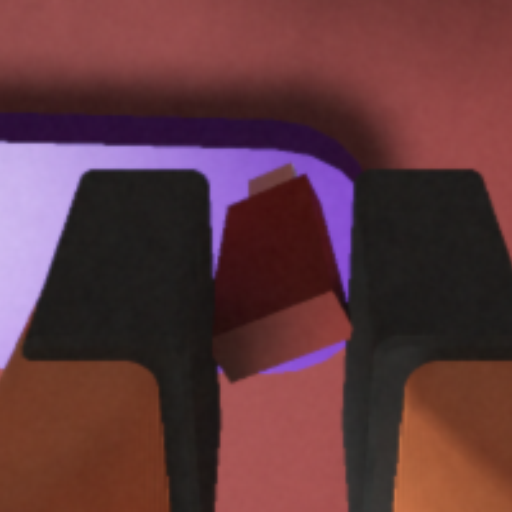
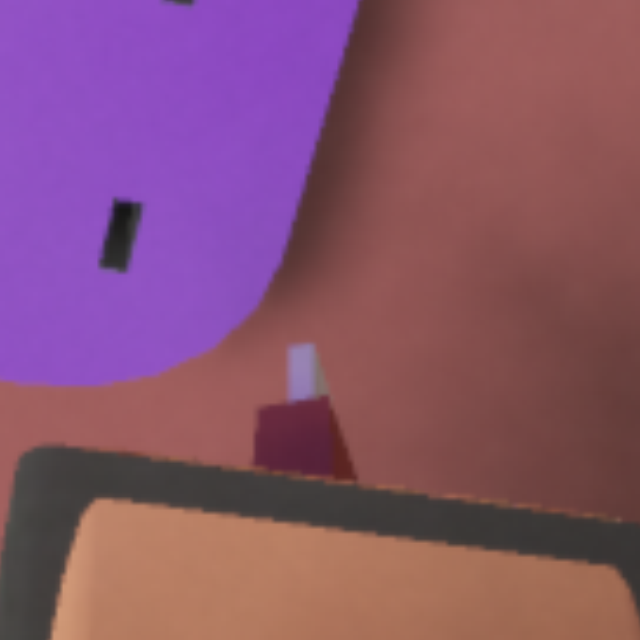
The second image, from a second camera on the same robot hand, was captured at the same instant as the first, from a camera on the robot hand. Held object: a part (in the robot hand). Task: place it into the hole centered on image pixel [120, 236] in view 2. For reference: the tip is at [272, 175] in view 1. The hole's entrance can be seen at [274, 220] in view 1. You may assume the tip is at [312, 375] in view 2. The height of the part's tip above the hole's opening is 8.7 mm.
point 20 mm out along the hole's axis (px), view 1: [275, 328]
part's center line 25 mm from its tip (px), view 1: [279, 329]
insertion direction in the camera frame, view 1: [-0.01, -0.59, 0.81]
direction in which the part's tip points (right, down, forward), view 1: [-0.03, -0.59, 0.81]
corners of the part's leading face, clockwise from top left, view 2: [289, 345], [313, 341], [334, 404], [311, 408]
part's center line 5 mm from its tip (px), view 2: [312, 448]
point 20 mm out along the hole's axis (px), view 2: [94, 517]
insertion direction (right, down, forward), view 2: [0.00, -0.57, 0.82]
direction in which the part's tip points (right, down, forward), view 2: [0.00, -0.59, 0.81]
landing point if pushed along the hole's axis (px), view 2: [310, 262]
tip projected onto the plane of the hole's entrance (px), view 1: [272, 136]
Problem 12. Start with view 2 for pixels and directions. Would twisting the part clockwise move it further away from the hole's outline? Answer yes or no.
No
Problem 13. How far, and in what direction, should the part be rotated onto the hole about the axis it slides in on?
27 degrees clockwise
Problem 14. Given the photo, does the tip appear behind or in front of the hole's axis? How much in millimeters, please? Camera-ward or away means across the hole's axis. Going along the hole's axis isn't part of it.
behind, 1.3 mm
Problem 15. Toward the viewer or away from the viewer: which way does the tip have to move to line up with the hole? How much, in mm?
toward, 1.3 mm
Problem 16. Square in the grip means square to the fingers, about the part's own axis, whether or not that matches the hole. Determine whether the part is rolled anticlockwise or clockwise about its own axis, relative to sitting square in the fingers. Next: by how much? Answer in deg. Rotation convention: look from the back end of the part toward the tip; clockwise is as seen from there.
anticlockwise, 25°
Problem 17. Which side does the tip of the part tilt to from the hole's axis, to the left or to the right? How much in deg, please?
0°
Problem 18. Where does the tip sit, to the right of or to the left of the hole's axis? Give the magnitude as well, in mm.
right, 10.3 mm
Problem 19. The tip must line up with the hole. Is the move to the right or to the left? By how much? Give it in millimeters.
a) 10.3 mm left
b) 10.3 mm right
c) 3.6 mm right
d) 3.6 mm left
a
